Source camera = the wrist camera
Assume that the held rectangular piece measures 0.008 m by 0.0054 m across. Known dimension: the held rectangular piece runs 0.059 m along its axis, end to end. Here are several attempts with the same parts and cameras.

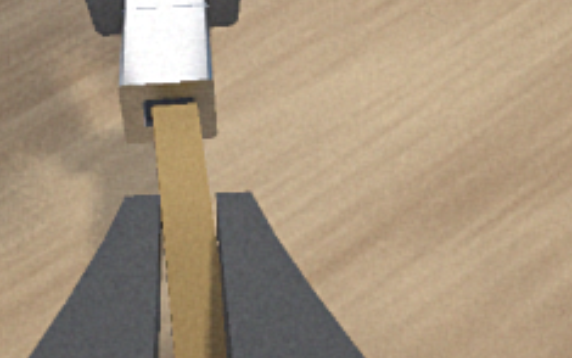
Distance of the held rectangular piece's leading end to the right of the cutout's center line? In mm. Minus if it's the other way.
+1
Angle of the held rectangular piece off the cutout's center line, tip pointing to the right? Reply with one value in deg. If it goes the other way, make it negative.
-4
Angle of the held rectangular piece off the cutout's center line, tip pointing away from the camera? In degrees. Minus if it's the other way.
-2
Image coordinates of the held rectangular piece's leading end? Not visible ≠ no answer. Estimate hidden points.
(175, 115)
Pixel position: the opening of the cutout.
(168, 112)
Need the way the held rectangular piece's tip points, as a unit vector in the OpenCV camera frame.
[-0.12, -0.68, 0.73]
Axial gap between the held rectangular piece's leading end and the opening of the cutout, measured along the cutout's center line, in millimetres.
2 mm

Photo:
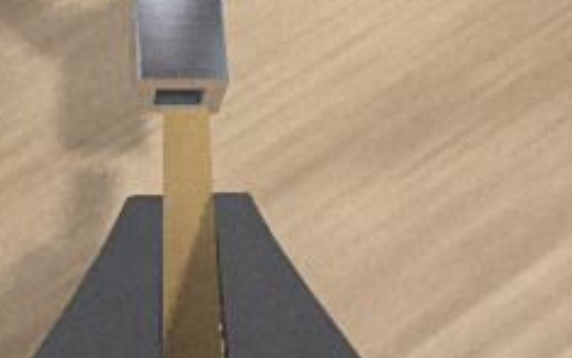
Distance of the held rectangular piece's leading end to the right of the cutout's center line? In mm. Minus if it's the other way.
+1
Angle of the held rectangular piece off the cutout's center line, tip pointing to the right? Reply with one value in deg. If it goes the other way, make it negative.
+1
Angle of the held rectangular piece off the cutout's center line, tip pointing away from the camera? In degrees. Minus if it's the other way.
+22
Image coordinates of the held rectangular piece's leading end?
(186, 119)
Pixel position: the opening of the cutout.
(178, 97)
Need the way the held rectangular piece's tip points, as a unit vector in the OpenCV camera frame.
[-0.05, -0.65, 0.76]
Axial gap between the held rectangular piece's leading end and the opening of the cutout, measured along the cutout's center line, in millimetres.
7 mm

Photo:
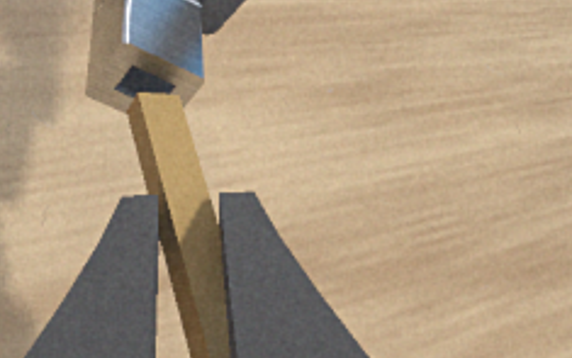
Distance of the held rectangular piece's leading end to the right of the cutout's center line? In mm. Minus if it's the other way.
+1
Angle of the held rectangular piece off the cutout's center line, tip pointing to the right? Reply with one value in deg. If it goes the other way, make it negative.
-14
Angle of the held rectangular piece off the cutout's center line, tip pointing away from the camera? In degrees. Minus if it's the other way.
-13
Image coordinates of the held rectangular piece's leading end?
(152, 103)
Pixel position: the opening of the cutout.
(144, 87)
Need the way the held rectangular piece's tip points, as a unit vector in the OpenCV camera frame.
[-0.27, -0.78, 0.57]
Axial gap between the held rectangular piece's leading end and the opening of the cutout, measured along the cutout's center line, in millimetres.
4 mm

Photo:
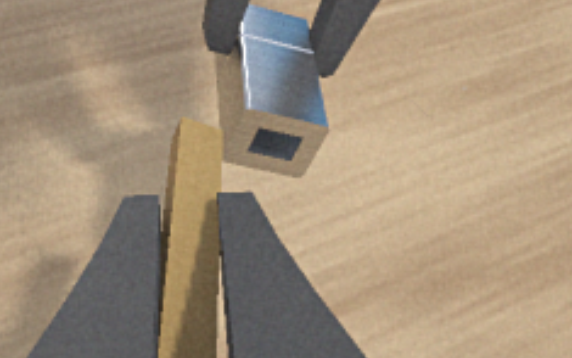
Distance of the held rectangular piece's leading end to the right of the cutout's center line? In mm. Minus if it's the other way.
-14
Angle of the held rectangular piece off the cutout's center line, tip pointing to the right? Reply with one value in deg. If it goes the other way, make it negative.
+3
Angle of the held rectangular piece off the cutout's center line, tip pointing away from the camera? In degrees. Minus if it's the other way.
+9
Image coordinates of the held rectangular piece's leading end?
(197, 134)
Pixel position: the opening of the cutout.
(275, 144)
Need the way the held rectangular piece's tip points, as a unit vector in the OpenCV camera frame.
[0.01, -0.52, 0.86]
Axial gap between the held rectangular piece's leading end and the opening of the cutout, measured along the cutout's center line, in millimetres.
3 mm
